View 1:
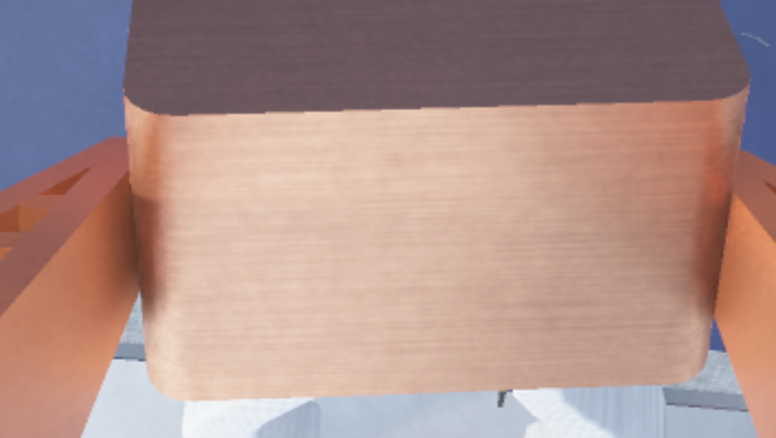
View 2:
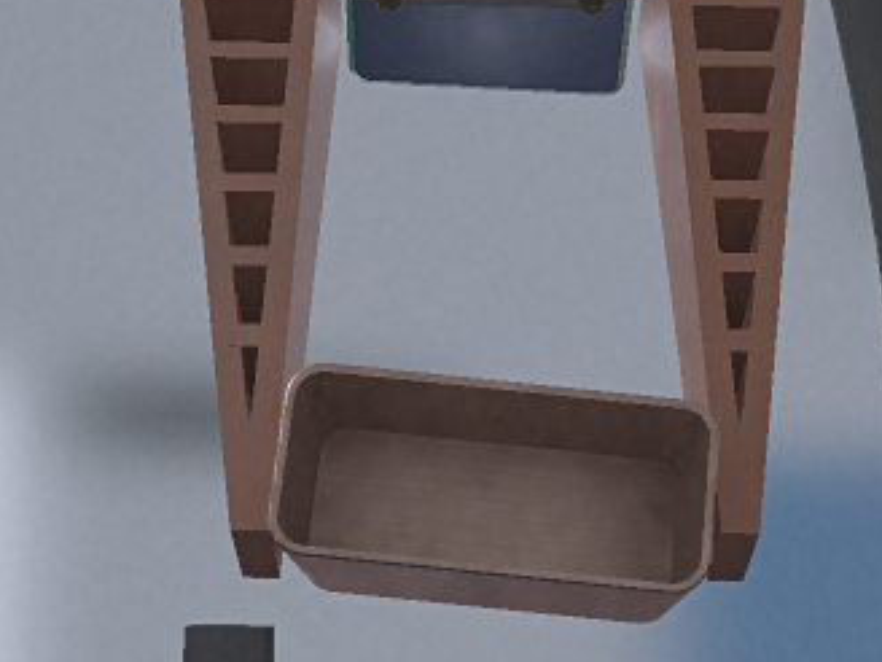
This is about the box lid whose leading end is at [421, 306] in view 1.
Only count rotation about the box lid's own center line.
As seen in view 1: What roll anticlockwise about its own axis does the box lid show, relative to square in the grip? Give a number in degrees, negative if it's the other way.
6
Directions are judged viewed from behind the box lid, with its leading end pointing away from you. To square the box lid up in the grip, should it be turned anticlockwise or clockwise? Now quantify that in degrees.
clockwise, 6°
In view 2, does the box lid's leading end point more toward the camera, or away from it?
toward
